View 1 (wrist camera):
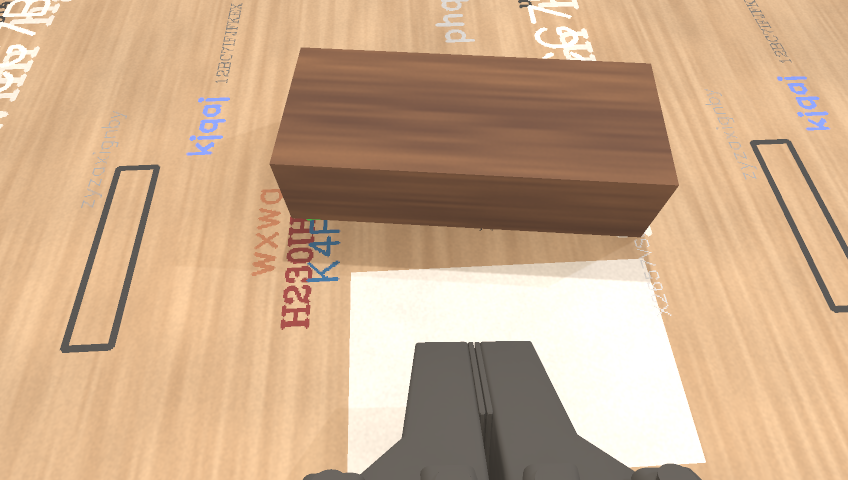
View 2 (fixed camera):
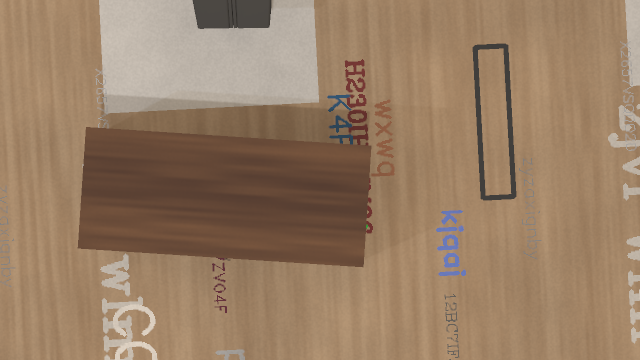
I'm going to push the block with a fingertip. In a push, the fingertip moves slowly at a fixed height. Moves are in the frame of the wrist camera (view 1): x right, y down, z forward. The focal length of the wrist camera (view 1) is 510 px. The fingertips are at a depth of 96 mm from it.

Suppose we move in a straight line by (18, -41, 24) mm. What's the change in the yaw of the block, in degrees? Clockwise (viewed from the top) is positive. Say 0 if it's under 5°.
-19

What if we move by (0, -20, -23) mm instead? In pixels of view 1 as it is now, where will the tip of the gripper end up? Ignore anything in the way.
(488, 281)

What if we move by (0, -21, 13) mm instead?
(466, 262)
